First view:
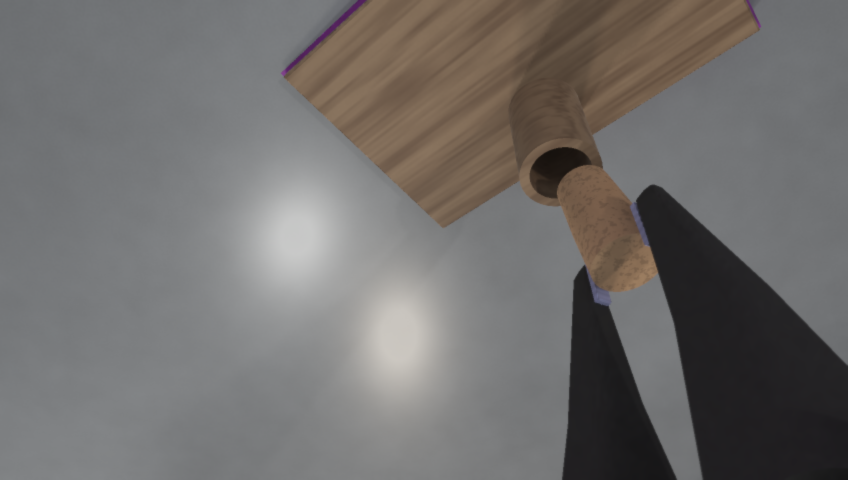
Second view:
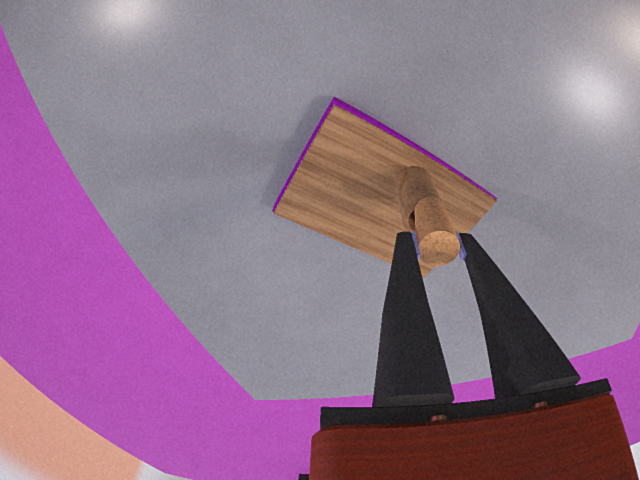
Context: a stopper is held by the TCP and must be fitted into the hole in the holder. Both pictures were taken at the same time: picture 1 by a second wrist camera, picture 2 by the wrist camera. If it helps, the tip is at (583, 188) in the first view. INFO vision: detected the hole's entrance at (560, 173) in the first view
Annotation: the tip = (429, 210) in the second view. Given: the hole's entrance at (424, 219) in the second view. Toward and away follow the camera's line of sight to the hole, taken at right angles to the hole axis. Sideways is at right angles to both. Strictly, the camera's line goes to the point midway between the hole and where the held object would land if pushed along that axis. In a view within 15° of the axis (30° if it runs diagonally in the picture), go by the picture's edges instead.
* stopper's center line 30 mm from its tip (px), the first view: (619, 249)
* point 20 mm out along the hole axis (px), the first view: (571, 214)
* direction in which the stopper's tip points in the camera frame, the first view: [-0.11, -0.61, 0.78]
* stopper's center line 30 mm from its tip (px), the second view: (437, 242)
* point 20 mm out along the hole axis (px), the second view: (432, 243)
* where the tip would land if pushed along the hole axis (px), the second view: (428, 208)
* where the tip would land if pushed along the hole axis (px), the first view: (581, 183)
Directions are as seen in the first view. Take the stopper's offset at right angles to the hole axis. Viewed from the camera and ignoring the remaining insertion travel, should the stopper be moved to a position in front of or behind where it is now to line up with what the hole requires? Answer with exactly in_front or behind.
in_front
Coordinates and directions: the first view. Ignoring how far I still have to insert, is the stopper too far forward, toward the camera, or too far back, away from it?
It's too far back.
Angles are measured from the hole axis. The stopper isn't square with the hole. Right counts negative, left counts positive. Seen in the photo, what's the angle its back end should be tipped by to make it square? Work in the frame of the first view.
8°
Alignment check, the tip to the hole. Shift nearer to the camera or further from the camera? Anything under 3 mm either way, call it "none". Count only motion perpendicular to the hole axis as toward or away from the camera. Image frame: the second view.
further
